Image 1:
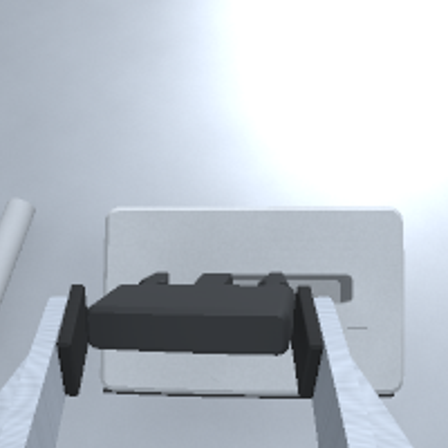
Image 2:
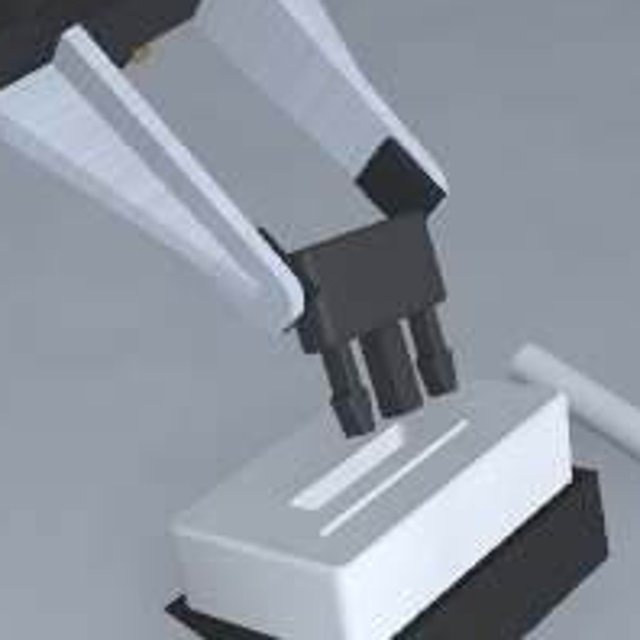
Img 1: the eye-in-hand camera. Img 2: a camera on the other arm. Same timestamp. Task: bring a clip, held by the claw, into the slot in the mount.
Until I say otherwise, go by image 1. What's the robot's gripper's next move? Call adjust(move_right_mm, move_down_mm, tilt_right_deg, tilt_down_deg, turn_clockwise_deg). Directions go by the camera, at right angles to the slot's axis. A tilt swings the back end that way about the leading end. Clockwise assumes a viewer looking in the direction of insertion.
adjust(14.6, 1.4, 9, -17, 1)
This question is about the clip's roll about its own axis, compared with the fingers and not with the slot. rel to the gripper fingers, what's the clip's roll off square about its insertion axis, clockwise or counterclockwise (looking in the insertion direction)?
counterclockwise
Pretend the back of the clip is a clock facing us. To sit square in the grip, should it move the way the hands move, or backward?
It should move the way the hands move, 3°.
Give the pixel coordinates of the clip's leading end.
(218, 283)
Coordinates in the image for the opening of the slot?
(280, 289)
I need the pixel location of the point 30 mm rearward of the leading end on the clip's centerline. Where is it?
(190, 321)
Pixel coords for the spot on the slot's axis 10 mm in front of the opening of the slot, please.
(283, 286)
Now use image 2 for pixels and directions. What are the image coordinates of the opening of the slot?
(357, 464)
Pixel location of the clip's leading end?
(403, 413)
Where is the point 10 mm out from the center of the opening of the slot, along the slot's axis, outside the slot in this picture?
(350, 418)
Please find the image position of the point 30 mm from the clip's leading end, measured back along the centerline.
(359, 265)
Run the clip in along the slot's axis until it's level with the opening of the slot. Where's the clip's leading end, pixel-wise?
(406, 432)
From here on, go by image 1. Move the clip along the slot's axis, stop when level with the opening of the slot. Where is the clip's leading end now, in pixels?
(218, 285)
